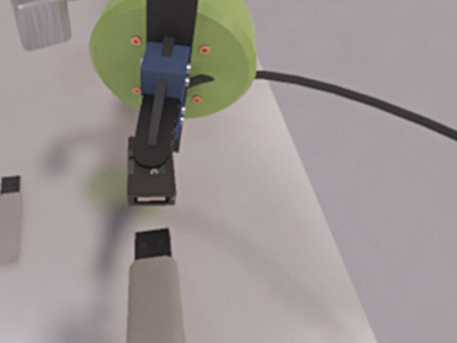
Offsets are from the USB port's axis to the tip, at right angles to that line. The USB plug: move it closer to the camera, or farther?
Closer
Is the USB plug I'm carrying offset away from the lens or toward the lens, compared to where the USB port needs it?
It's offset away from the lens.
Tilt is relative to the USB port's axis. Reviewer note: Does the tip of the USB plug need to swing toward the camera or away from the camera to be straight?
The tip needs to swing 21° toward the camera.
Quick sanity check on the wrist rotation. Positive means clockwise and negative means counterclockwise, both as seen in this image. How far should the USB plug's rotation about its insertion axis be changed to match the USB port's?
11°
